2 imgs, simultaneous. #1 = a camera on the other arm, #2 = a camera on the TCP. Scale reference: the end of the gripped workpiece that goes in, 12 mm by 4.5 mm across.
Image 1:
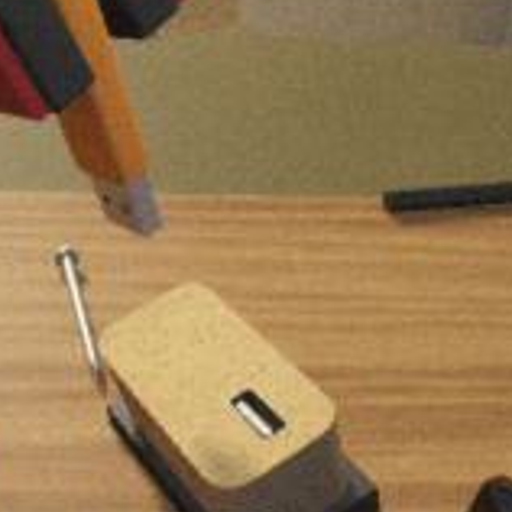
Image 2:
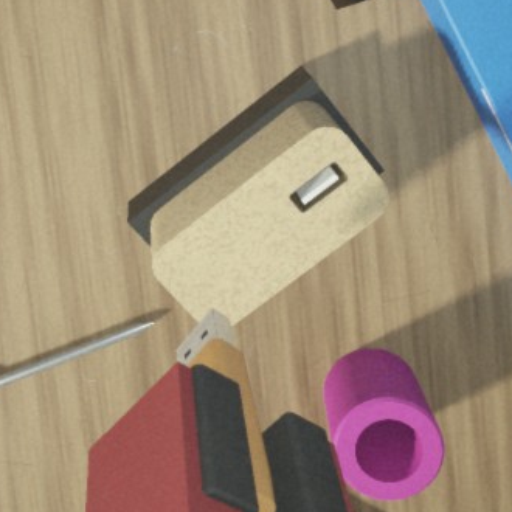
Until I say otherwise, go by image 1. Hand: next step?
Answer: Turn the gripped workpiece 13° clockwise, as seen from its rear end. Move the gripped workpiece 10 mm right and 33 mm toward the camera. Then slide it straight in.
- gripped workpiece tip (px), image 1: (134, 223)
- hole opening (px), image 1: (257, 412)
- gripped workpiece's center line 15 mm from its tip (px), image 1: (108, 152)
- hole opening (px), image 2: (318, 187)
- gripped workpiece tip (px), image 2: (202, 333)
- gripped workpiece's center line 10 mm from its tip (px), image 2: (206, 363)
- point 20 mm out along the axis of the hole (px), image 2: (340, 225)
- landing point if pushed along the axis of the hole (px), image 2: (194, 276)
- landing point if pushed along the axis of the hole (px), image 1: (169, 316)
